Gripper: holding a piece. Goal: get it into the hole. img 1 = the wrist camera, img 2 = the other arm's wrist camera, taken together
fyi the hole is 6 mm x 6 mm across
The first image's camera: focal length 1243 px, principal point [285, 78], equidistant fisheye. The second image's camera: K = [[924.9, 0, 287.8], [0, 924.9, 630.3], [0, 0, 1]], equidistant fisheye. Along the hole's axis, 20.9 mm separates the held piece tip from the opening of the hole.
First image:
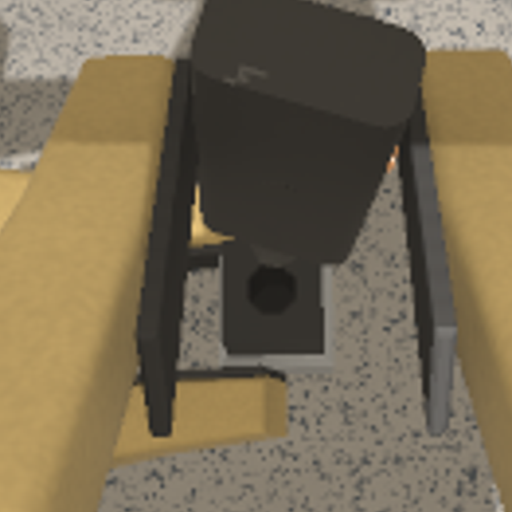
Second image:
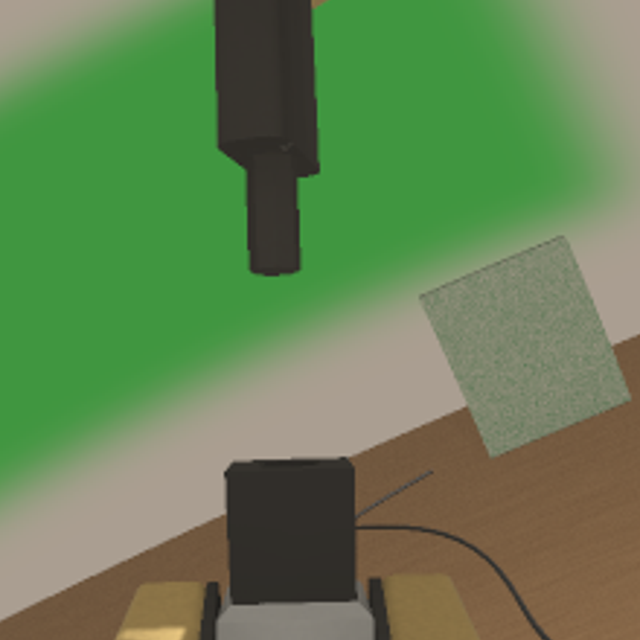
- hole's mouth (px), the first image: [271, 288]
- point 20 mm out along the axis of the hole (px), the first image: [265, 253]
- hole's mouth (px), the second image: [289, 463]
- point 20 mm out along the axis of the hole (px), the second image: [283, 277]

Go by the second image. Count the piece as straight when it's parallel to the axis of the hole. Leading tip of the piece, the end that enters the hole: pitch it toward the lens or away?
Away

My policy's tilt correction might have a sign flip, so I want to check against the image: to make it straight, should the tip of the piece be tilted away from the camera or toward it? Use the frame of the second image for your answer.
The tip should be tilted away from the camera.
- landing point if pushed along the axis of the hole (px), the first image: [281, 282]
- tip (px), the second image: [275, 271]
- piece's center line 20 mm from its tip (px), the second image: [268, 100]
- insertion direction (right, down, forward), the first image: [0.02, 0.36, 0.93]
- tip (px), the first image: [275, 244]
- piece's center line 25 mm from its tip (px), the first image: [286, 180]
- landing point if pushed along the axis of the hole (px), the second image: [282, 463]
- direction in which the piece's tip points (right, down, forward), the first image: [-0.05, 0.36, 0.93]

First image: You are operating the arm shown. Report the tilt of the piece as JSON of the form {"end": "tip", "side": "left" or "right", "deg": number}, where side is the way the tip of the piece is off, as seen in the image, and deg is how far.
{"end": "tip", "side": "left", "deg": 4}

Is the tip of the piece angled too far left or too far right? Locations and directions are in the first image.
Too far left
